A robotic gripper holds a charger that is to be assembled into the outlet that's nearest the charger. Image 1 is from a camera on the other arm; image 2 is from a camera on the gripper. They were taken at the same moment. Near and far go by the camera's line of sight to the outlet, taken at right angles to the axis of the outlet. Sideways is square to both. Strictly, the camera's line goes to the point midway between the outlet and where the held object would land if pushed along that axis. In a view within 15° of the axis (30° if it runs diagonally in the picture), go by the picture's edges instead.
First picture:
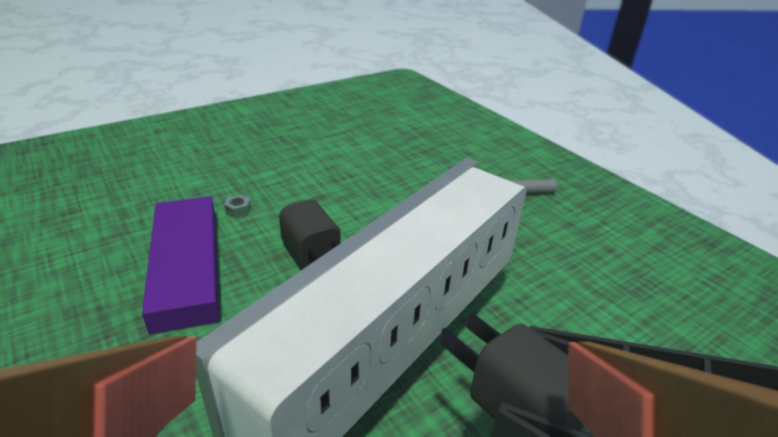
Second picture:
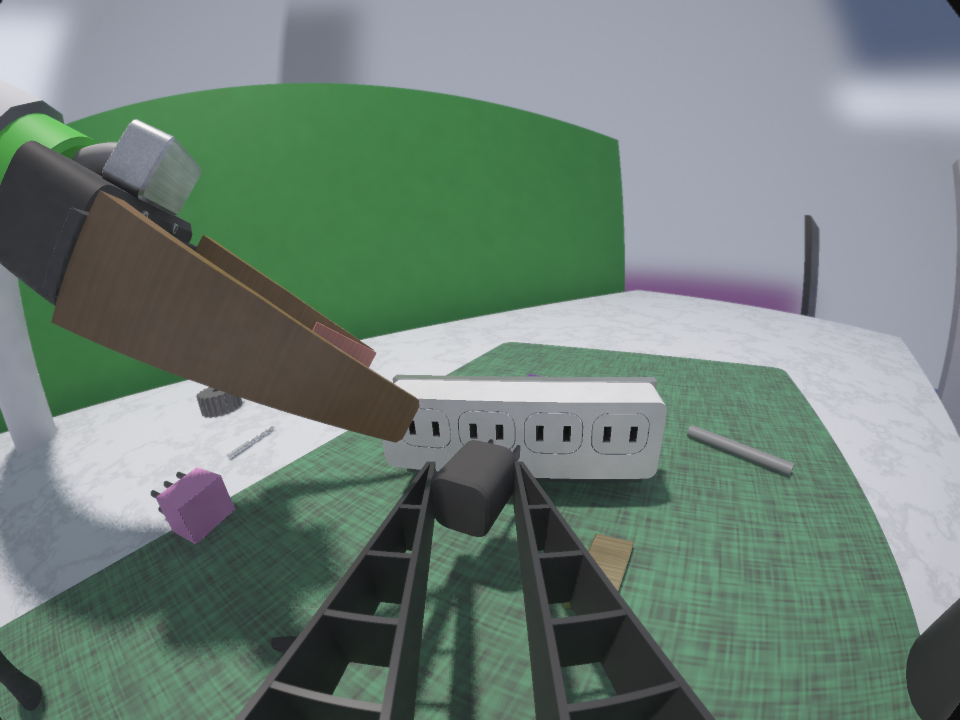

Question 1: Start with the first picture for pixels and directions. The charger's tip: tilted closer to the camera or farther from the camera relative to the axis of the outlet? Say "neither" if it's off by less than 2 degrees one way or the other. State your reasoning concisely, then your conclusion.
If it were straight, the charger would be seen about 73° from end-on
It's seen about 64° from end-on
Its rear end leans 73 - 64 = 9° closer to the camera, so its tip points farther from the camera
=> Farther
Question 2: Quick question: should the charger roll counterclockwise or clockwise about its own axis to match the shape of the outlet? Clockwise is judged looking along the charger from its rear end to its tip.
Counterclockwise
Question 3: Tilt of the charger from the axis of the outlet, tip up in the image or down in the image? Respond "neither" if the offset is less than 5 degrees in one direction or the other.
Up
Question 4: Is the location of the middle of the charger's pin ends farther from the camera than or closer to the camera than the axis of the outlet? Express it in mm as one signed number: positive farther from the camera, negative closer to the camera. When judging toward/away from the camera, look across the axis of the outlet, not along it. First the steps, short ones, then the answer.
The first picture: tip at [455, 326], outlet at [405, 325]
The second picture: tip at [505, 447], outlet at [486, 431]
Let g be the gap along the axis, d the offset away from the first picture's camera, and s the offset downward in the first picture
s ≈ -7.8 mm
In the first picture it looks 14.4 mm out along the axis: 0.93 g + 0.37 d + 0.01 s = 14.4
In the second picture it looks 10.4 mm across the axis (right is positive): 0.87 d - 0.49 s = 10.4
Solving: g = 12.6 mm, d = 7.6 mm
=> 7.6
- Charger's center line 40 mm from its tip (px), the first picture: [556, 408]
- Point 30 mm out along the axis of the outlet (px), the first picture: [485, 373]
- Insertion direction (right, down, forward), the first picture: [-0.78, -0.38, 0.49]
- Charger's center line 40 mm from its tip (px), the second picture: [465, 499]
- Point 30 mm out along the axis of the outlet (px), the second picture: [472, 466]
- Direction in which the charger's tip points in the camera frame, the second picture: [0.42, -0.27, 0.87]
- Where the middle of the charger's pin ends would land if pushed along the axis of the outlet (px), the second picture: [508, 434]
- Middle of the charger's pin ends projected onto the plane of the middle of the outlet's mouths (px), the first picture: [424, 309]
